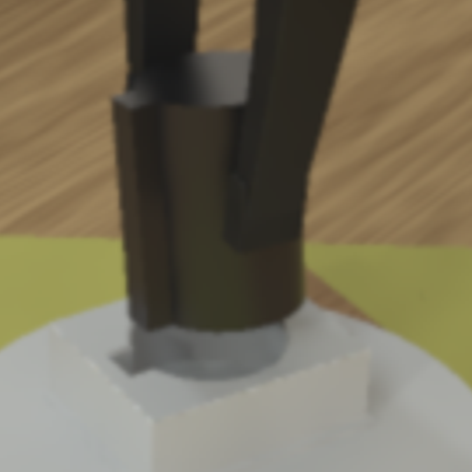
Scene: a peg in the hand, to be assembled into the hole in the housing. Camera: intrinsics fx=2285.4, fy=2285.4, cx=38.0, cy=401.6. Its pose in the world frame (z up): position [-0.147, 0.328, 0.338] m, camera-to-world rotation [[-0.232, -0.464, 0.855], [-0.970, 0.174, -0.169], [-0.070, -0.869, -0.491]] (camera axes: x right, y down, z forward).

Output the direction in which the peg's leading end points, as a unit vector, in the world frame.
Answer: [-0.04, -0.01, -1.00]

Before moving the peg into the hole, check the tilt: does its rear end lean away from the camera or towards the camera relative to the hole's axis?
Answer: Away

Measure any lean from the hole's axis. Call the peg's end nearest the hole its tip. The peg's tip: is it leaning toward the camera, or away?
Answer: toward

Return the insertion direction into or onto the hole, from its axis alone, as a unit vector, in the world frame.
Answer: [0.11, 0.03, -0.99]

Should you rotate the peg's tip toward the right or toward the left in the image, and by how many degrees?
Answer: Toward the left, 5°

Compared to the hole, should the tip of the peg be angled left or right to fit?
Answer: Left.

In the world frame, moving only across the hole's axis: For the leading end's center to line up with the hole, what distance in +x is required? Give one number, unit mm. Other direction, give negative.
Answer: 0.8

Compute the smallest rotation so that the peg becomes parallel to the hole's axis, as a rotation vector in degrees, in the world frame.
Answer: [2, -8, 0]

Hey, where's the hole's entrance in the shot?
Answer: [208, 335]

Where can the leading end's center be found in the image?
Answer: [228, 298]

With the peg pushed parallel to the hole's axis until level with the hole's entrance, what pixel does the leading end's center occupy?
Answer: [227, 334]

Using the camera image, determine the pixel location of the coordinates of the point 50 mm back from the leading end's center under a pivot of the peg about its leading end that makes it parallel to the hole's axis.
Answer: [234, 128]
